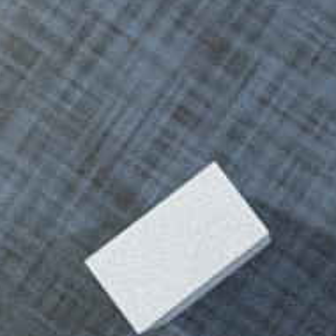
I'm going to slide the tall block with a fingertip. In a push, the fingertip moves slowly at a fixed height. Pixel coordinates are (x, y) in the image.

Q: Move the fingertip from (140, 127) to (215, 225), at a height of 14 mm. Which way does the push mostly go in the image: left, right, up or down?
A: down

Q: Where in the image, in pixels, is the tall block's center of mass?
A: (189, 250)

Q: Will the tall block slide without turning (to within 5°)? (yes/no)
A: no
